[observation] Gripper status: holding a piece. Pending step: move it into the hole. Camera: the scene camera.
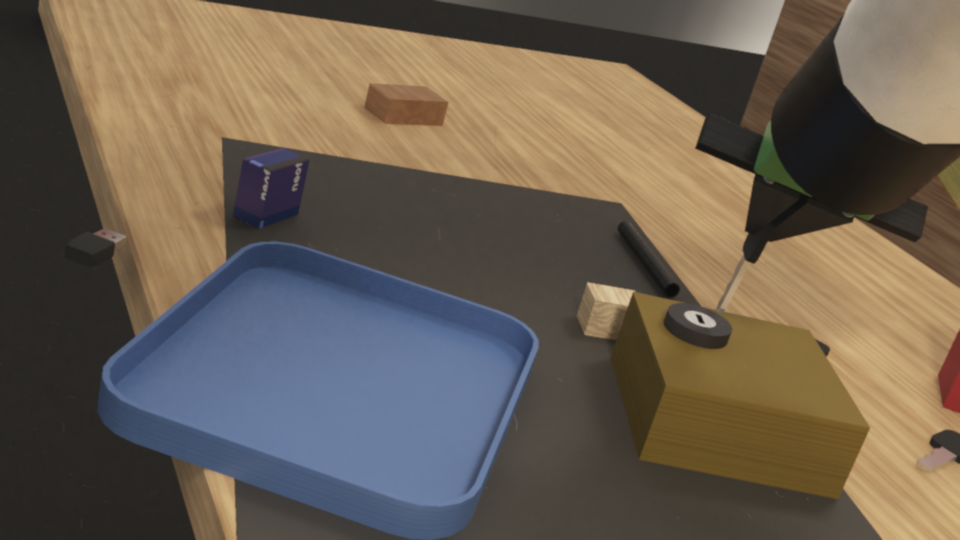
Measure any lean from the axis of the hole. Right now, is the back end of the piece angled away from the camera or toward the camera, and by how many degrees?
Away from the camera, 3.2 degrees
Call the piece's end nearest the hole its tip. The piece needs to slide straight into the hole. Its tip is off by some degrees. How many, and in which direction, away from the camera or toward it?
3.2 degrees, toward the camera.
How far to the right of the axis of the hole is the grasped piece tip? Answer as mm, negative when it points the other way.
6.6
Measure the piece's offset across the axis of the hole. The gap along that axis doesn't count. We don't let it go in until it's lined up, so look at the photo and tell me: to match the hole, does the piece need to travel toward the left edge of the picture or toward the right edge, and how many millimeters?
Toward the left edge, 6.6 mm
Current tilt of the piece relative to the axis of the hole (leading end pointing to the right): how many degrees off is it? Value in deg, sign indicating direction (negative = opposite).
-6.8
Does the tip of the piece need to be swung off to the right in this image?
Yes.
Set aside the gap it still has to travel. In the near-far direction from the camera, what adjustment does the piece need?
Move it farther from the camera.
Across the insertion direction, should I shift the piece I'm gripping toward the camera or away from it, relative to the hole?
I should shift it away from the camera.
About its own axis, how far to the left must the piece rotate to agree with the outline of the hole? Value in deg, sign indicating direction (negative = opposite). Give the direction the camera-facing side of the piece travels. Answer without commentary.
-9.7
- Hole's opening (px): (700,319)
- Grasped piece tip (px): (719,310)
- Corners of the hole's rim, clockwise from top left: (695,313), (701,315), (705,324), (699,323)
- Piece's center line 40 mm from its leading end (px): (759,233)
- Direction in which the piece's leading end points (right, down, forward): [-0.37, 0.86, 0.36]
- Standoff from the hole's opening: 8.7 mm
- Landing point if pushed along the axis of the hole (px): (712,327)
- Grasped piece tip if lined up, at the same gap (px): (706,302)
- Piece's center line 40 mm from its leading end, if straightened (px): (749,230)
